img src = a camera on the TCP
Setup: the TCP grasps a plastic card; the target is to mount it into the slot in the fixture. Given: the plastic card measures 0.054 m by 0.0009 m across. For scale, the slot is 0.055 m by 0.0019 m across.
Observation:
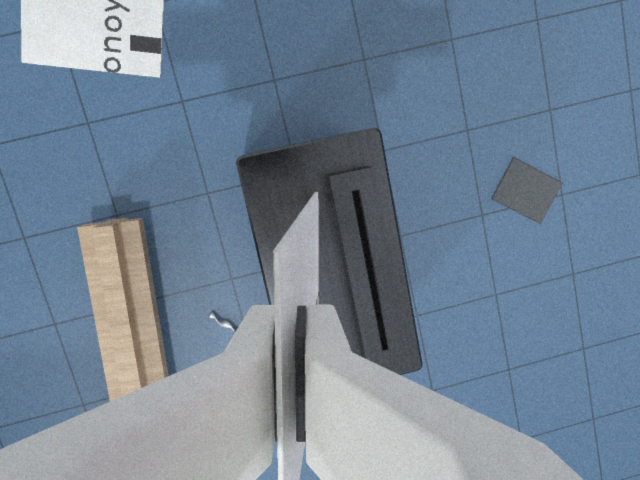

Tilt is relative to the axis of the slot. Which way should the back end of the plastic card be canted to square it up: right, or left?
It should be canted right.

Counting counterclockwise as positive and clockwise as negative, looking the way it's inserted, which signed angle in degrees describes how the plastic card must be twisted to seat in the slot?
11°

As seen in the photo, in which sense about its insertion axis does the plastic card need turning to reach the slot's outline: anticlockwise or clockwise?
anticlockwise

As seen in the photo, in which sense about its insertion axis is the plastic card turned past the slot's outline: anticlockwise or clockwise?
clockwise

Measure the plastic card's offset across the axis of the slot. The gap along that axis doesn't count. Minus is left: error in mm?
-18.1 mm

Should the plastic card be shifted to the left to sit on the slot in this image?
No

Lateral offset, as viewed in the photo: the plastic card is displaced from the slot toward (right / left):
Left
